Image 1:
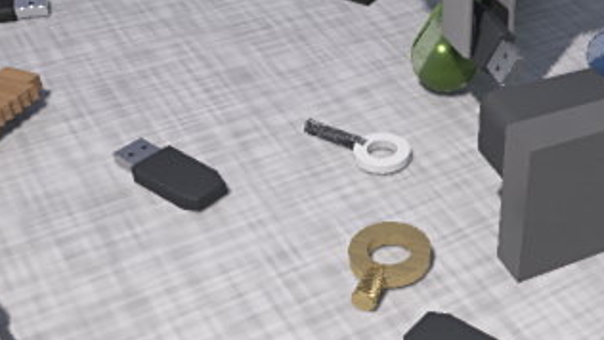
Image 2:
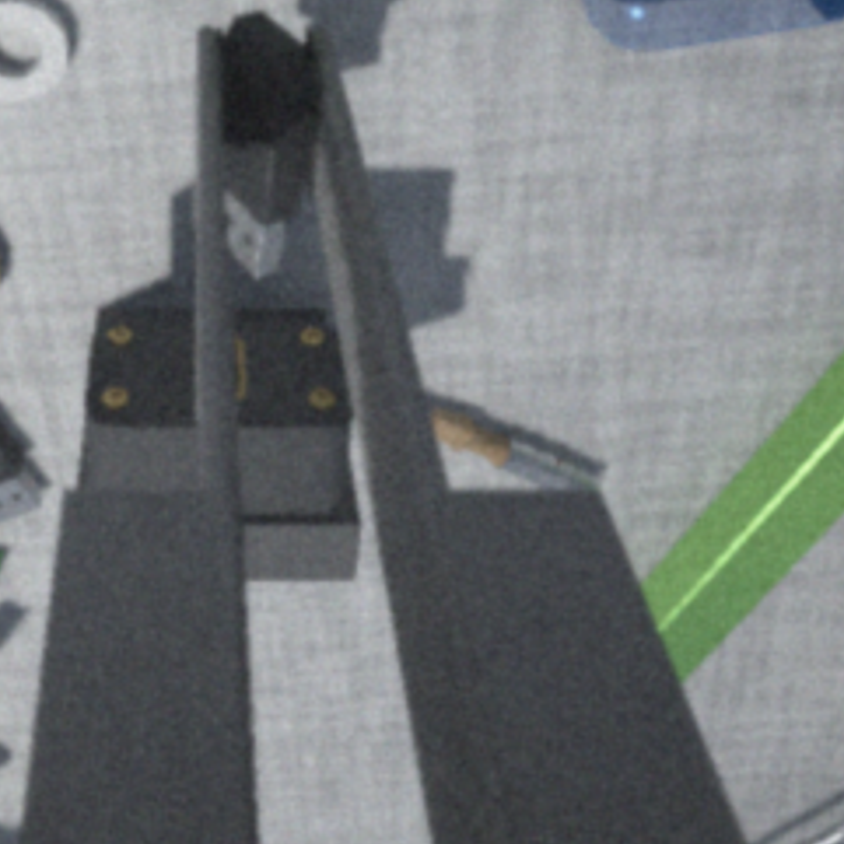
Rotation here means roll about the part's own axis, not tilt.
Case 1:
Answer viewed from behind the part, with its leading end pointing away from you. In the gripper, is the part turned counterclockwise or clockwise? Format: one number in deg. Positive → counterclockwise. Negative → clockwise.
+29.5
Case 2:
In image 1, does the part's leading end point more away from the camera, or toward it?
toward
